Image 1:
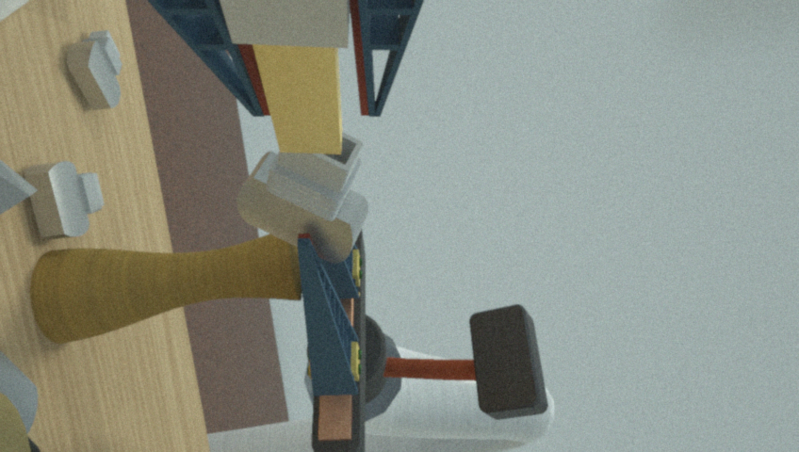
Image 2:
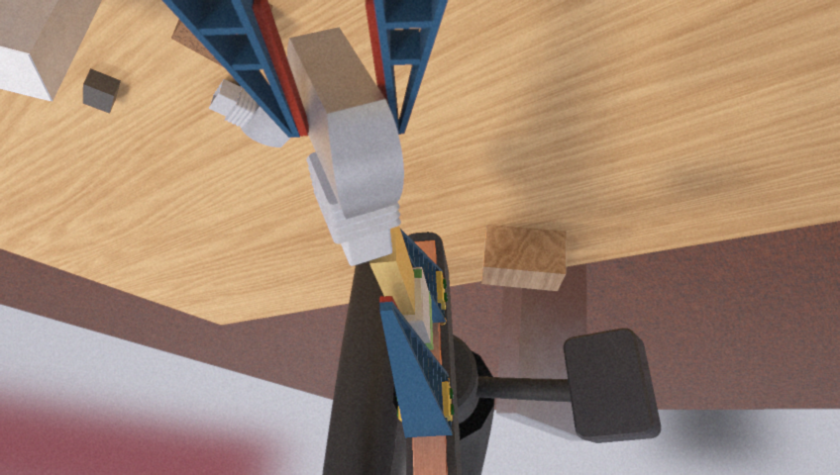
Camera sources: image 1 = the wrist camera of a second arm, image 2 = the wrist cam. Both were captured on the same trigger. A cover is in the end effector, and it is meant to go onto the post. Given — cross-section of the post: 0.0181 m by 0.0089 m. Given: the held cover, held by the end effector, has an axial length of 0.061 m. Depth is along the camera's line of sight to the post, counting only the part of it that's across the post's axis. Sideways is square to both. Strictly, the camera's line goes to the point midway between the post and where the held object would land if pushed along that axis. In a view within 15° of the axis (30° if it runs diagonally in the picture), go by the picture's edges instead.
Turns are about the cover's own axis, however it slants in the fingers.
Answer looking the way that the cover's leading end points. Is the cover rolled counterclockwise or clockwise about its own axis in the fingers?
counterclockwise

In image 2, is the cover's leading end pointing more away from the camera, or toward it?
away

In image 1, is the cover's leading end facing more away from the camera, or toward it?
toward

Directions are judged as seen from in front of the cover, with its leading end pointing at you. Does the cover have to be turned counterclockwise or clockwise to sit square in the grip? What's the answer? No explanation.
counterclockwise
